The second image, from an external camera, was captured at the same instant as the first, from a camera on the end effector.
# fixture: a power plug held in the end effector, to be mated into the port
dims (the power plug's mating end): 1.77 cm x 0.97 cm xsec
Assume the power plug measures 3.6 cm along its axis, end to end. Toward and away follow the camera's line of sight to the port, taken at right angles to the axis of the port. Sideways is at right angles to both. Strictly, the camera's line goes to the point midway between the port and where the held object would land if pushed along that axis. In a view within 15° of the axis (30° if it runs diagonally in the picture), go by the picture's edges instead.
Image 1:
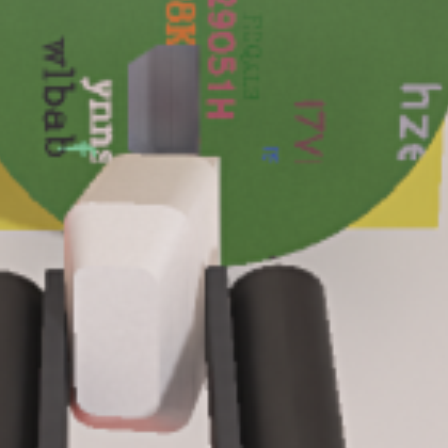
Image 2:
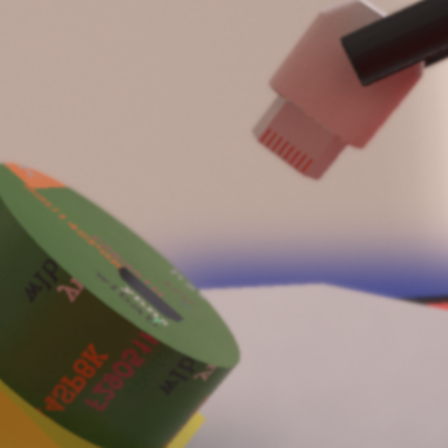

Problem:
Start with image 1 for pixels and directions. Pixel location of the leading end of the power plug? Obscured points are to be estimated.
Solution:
(178, 227)
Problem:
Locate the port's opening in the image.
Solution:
(164, 107)
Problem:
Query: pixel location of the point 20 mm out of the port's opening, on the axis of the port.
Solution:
(167, 143)
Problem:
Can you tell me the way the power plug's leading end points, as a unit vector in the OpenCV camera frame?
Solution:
[0.18, -0.28, 0.94]
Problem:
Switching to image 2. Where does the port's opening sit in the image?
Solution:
(148, 294)
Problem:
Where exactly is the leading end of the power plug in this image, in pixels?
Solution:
(284, 155)
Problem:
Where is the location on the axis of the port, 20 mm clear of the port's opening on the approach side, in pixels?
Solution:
(202, 227)
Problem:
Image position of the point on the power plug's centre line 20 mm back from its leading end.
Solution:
(341, 81)
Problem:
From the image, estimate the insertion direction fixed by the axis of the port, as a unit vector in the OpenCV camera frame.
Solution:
[-0.58, 0.79, 0.20]
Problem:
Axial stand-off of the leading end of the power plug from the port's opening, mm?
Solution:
44 mm
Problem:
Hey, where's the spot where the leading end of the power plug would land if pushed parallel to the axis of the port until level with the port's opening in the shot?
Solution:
(162, 305)
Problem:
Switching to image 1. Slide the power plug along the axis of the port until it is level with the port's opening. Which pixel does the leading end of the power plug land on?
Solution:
(168, 133)
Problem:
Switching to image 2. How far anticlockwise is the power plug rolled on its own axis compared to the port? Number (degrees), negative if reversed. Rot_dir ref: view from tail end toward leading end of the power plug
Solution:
1
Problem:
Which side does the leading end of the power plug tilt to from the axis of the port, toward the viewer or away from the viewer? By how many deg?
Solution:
Away, 11 degrees
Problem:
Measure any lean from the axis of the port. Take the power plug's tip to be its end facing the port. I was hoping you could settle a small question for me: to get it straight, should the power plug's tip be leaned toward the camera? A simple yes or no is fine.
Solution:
Yes
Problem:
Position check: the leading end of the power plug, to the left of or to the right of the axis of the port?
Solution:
Right
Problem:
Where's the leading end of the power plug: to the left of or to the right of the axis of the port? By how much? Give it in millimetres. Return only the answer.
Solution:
Right, 4 mm
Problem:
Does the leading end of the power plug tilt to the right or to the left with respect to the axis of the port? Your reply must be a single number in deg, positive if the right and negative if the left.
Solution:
1
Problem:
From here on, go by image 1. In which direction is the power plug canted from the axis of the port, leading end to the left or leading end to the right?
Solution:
Right
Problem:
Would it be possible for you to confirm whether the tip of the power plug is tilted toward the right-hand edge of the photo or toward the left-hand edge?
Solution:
It is tilted toward the right-hand edge.
